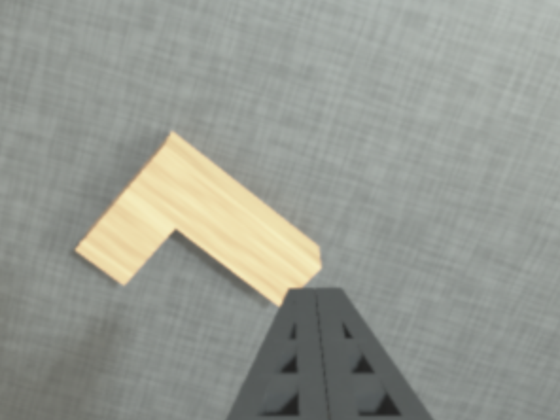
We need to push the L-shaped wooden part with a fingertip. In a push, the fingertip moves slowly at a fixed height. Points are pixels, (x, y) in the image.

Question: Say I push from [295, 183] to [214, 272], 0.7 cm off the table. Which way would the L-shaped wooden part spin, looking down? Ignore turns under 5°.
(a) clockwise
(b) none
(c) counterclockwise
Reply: a
